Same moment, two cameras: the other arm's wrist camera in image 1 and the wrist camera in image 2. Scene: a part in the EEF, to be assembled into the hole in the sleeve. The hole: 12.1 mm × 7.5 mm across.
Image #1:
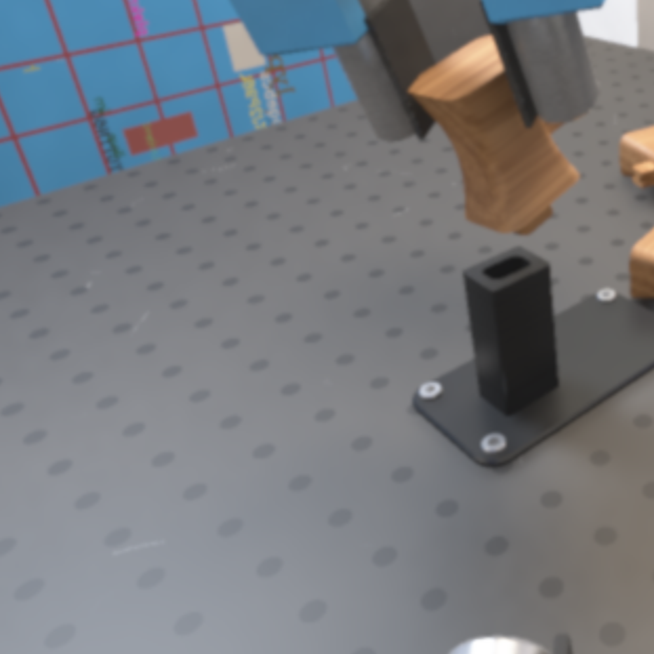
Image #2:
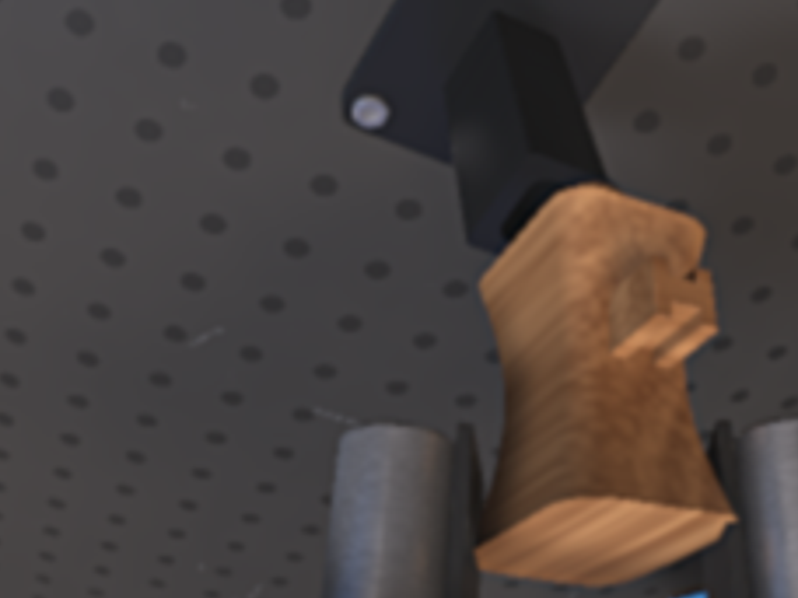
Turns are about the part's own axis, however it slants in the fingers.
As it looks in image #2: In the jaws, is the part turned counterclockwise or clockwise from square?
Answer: clockwise

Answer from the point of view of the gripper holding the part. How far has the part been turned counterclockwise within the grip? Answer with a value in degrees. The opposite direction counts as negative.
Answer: -28

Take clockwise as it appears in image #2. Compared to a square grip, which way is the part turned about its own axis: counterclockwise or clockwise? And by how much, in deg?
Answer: clockwise, 28 degrees

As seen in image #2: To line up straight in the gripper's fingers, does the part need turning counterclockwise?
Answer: yes
